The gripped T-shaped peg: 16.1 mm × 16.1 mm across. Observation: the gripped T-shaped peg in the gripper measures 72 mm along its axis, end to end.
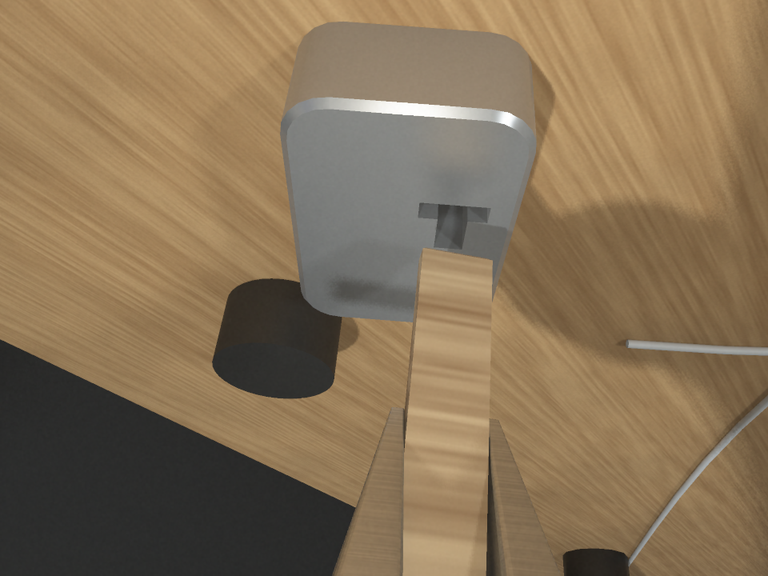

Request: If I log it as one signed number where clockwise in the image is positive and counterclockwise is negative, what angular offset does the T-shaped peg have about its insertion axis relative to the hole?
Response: 7°

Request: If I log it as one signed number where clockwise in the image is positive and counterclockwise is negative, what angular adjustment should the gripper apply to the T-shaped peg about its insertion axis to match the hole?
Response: -7°

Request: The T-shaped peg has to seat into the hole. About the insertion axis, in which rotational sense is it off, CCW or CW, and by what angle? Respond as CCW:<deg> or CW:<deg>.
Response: CW:7

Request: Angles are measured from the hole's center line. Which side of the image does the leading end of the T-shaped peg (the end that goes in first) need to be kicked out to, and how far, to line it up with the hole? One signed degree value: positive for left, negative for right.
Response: 2°
